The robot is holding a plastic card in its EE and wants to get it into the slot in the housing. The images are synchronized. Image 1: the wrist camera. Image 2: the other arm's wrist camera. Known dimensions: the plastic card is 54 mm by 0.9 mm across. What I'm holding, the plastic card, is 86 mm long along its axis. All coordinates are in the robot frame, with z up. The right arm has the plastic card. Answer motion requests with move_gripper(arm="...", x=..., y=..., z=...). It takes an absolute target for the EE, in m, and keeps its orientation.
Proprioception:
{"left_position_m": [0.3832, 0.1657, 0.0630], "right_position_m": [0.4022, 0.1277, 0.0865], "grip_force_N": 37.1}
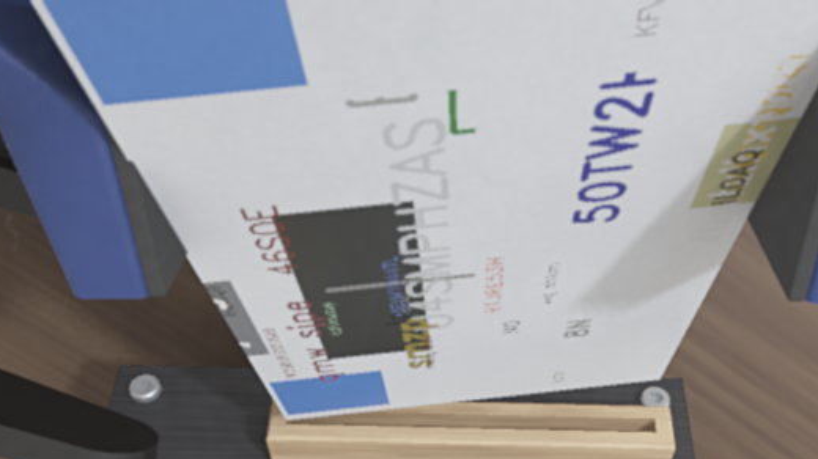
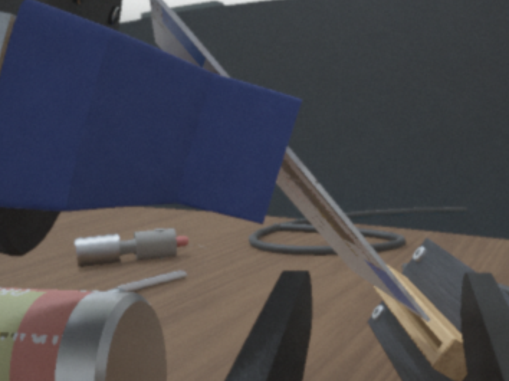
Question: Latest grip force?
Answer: 37.1 N
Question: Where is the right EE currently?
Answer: [0.4022, 0.1277, 0.0865]
